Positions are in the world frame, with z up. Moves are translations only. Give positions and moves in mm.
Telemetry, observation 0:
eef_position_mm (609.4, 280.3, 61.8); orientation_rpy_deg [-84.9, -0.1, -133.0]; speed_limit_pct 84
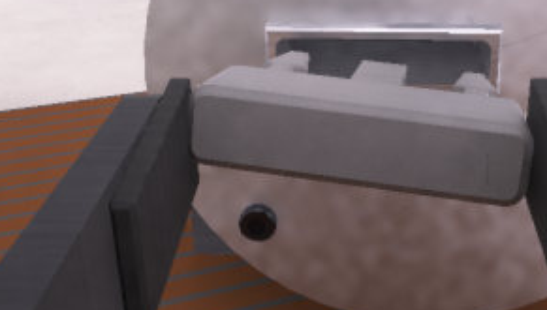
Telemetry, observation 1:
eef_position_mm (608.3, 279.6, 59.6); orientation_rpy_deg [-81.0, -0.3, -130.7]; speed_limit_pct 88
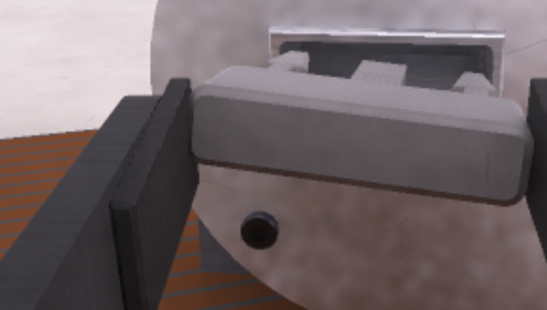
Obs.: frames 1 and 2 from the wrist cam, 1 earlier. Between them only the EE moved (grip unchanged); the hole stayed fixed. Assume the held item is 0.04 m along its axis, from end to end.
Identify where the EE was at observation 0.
(609.4, 280.3, 61.8)
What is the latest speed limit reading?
88%
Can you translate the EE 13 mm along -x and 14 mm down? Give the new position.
(595.3, 279.6, 45.6)
